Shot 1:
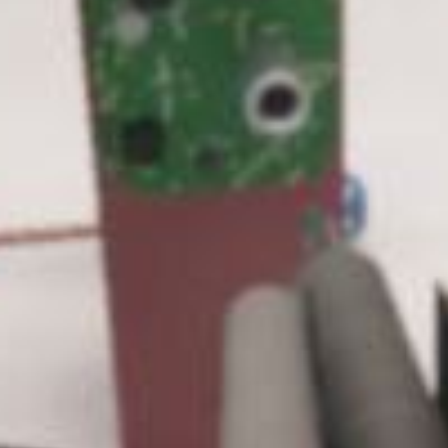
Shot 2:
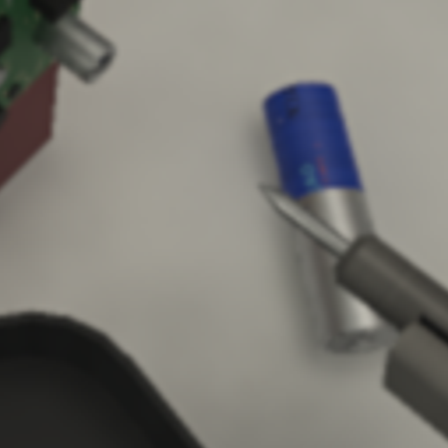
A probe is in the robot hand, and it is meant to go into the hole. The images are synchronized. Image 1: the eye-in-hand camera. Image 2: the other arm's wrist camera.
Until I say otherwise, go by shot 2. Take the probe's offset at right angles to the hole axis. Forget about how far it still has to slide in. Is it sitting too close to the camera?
Yes
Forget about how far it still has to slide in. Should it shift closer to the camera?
No
